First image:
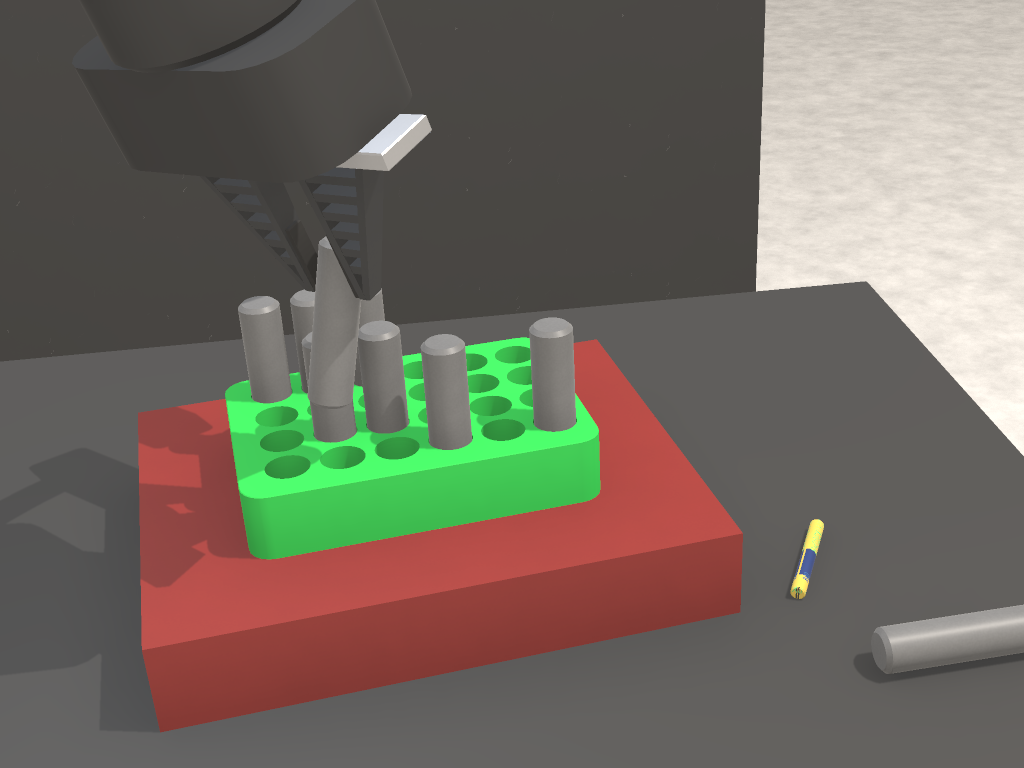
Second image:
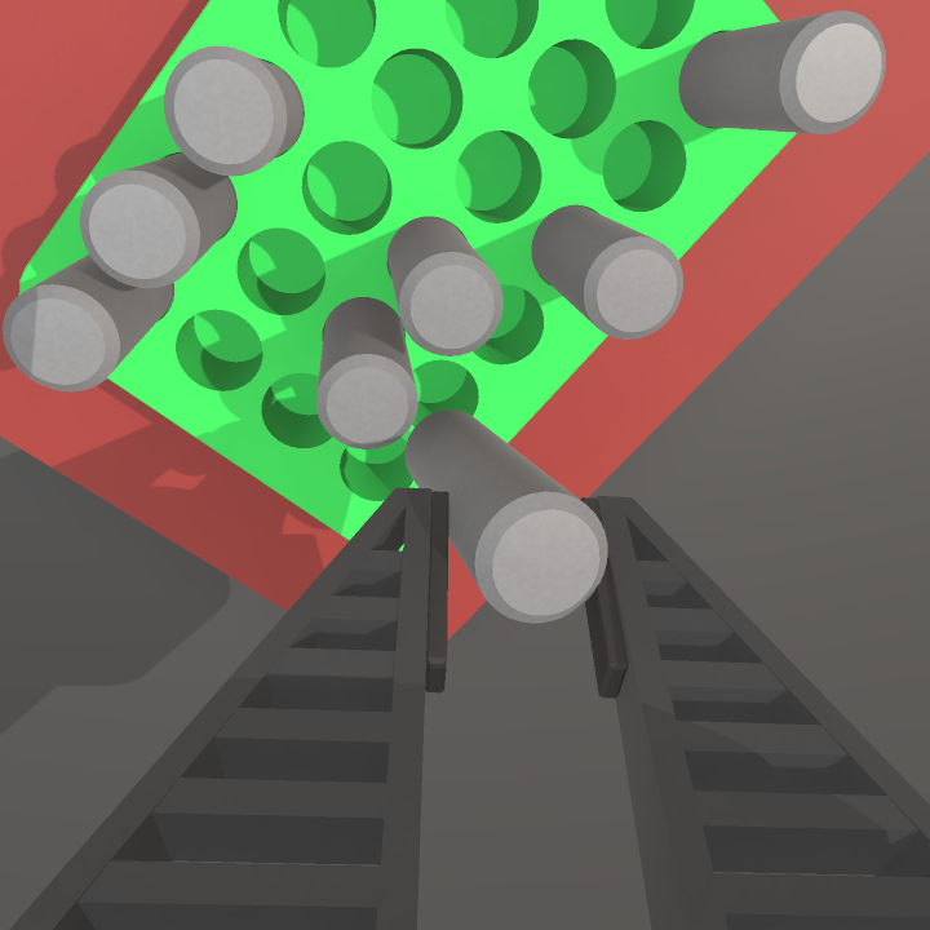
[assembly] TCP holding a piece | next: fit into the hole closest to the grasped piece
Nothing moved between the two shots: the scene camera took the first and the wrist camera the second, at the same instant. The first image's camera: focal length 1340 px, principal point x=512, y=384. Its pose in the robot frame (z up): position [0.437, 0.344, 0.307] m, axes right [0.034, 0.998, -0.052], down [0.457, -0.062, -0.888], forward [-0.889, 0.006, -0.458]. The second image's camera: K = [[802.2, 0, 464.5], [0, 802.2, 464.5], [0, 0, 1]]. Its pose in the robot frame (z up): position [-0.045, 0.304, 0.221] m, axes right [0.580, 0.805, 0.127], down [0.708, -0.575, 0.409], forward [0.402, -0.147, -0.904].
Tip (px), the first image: x=329, y=401
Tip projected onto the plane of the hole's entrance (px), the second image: x=434, y=407
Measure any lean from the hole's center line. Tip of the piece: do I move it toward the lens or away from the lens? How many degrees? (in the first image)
Away from the lens, 4.2°
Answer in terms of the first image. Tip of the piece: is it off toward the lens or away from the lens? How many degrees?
Toward the lens, 4.2°
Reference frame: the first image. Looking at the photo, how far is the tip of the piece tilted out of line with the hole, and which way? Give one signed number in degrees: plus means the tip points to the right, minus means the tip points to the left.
-10.9°
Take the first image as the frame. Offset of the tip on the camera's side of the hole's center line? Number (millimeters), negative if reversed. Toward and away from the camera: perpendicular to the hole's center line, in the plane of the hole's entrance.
0.7
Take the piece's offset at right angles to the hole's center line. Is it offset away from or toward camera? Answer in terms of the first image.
Toward
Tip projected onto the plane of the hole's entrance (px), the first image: x=337, y=459
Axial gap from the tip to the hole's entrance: 23.7 mm
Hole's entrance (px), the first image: x=342, y=457
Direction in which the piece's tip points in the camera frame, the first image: [-0.12, 0.93, 0.36]
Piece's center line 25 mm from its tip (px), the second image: x=477, y=485
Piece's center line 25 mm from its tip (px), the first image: x=335, y=336
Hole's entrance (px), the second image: x=439, y=398
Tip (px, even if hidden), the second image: x=446, y=451
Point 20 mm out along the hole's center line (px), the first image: x=336, y=409
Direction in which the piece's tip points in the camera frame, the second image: [-0.21, -0.23, 0.95]
